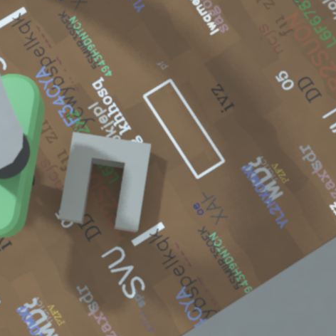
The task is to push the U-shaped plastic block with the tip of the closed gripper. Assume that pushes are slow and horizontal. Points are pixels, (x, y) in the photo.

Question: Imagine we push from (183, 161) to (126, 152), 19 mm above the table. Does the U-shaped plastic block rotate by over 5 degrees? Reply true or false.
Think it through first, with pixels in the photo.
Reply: In the photo, it goes mostly left.
The center of mass is at (105, 178).
The push's line passes above the center of mass.
Pushing left, above the center of mass, turns it counterclockwise.
Answer: true
